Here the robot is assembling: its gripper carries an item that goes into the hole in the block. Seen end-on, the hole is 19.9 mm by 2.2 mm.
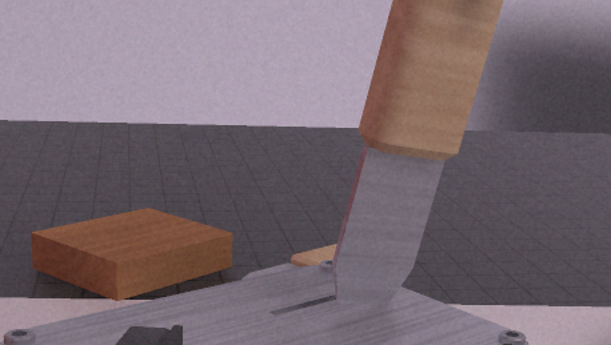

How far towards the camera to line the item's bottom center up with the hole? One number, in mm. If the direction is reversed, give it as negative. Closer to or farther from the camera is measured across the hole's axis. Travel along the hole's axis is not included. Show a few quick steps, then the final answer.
Bottom at (363, 302), hole at (311, 303)
Gap along the axis ≈ 1.3 mm
Pushed straight in, it lands at (362, 308)
Its miss has a component of 2.8 px closer to the camera
Scale that way ≈ 1.78 px/mm
Offset = 2.8 / 1.78 = 1.6 mm
So: -1.6

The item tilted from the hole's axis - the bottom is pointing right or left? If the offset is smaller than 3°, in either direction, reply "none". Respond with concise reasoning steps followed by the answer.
Bottom at (363, 302)
50 mm back along its center line: (434, 52)
If it were straight, that would be at (379, 43)
The difference has a component of 55.0 px right
At about 5.52 px/mm, that's 55.0 / 5.52 = 10.0 mm
Its back end leans asin(10.0 / 50) = 12° that way, so its bottom points left
So: Left

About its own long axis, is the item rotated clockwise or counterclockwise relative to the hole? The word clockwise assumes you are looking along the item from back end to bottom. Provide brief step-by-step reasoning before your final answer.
Across its bottom, its midline runs from (337, 302) to (387, 303)
Matched to the hole, that would run from (340, 304) to (384, 301)
So it's rolled about 9° clockwise
So: Clockwise
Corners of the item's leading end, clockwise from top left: (336, 302), (386, 302), (388, 303), (338, 303)
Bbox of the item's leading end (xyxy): [336, 302, 388, 303]
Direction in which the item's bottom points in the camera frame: [-0.26, 0.92, 0.28]
